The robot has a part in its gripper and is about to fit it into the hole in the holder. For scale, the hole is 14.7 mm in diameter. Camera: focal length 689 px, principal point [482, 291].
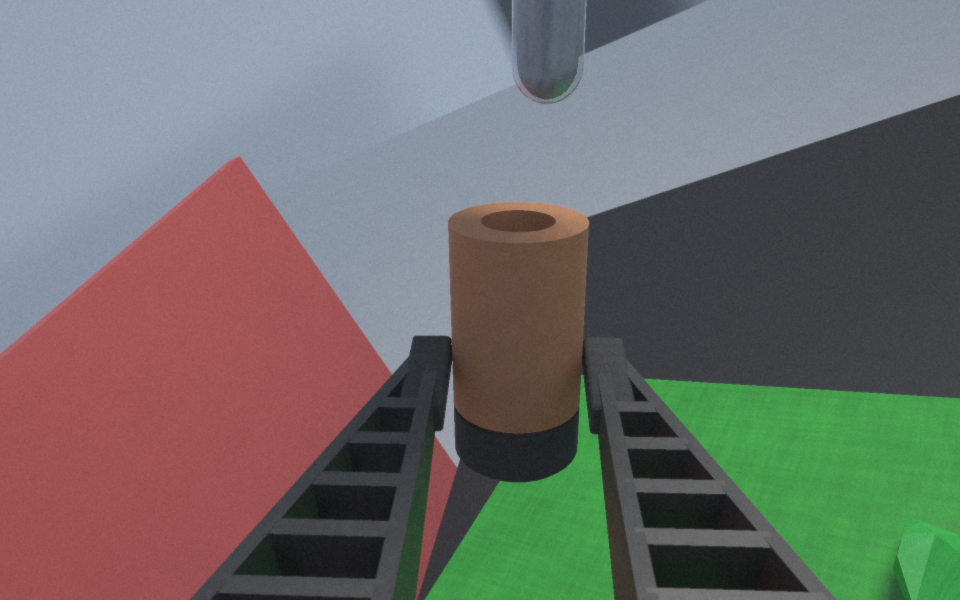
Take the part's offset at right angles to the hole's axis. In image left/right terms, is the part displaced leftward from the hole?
No
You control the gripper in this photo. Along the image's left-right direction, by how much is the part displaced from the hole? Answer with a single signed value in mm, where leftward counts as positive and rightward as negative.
-4.9 mm
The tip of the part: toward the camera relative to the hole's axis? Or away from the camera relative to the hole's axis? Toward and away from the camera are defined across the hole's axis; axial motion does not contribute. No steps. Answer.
toward
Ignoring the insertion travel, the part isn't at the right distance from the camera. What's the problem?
It's too close to the camera.
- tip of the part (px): [546, 103]
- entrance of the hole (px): [518, 220]
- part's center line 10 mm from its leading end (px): [548, 44]
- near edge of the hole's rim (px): [517, 232]
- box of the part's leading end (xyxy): [539, 102, 553, 104]
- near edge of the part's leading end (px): [546, 104]
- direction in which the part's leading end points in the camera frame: [0.01, 0.94, 0.35]
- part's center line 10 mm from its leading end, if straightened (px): [548, 44]
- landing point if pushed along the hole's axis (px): [543, 223]
